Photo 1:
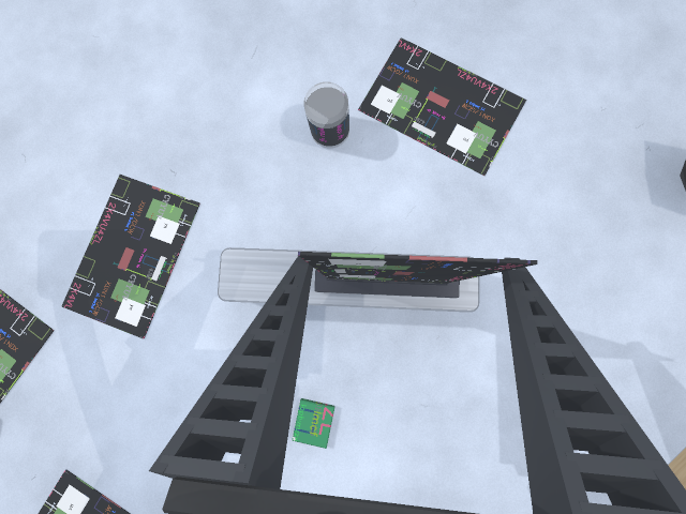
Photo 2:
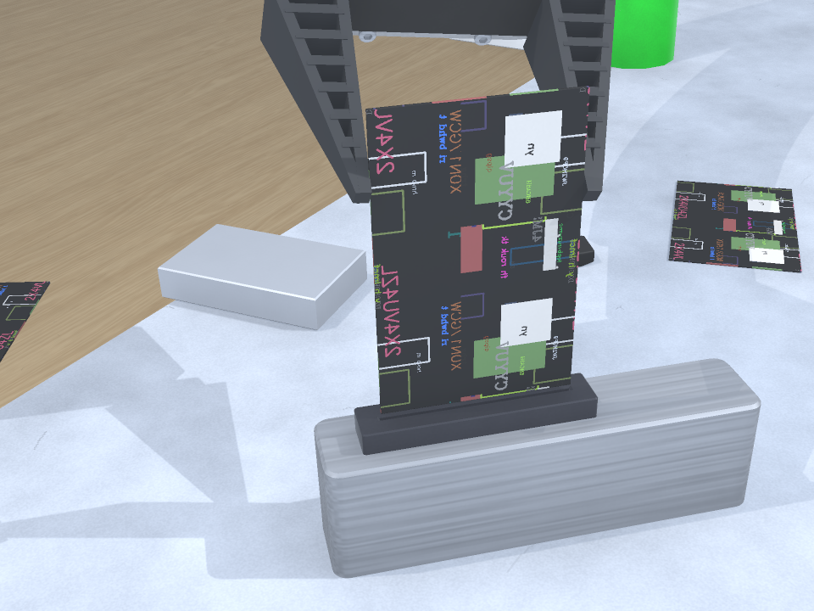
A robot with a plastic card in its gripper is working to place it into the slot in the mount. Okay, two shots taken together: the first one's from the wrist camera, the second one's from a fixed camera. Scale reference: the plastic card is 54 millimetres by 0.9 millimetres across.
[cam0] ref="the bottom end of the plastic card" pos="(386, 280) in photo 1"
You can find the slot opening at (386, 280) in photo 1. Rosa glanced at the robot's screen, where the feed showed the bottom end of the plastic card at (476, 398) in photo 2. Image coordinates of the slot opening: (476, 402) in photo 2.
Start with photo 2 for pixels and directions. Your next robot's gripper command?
It's lined up and straight, so guide it straight in.
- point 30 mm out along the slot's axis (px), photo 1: (393, 276)
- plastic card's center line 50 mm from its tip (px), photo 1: (398, 270)
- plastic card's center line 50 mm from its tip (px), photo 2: (478, 235)
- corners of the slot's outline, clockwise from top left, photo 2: (382, 415), (565, 386), (567, 389), (383, 418)
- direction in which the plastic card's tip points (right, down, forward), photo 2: [0.03, 0.86, 0.51]
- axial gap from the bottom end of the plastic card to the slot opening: 1.3 mm
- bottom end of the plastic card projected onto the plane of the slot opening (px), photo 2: (476, 402)
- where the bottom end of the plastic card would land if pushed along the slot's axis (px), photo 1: (386, 280)
